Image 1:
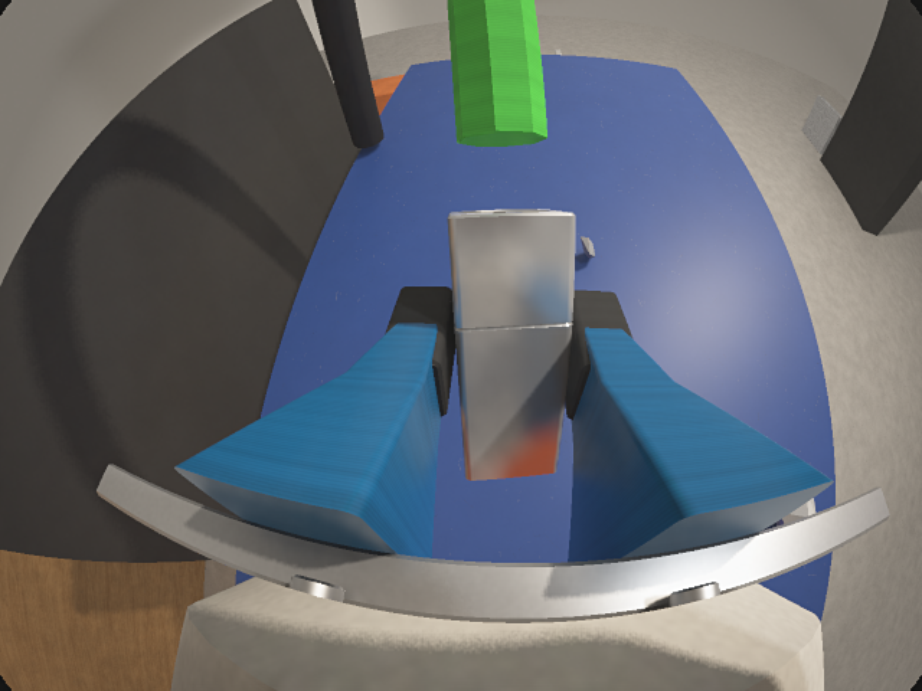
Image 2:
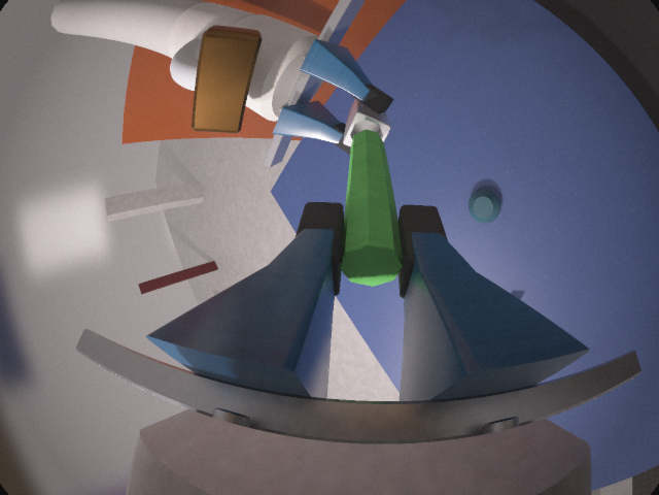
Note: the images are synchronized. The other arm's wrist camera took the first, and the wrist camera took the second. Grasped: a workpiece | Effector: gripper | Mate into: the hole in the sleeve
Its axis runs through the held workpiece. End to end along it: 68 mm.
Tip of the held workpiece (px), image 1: x=501, y=140
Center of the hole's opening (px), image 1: x=504, y=211
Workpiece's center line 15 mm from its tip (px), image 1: x=495, y=55
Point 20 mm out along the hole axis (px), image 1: x=498, y=90
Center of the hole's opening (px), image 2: x=366, y=135
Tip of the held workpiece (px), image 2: x=367, y=144
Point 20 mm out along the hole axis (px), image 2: x=367, y=152
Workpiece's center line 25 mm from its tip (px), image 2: x=368, y=171
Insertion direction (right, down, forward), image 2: [0.11, -0.71, 0.69]
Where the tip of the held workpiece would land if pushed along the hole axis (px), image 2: x=366, y=135
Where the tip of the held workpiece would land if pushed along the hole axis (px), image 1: x=504, y=211
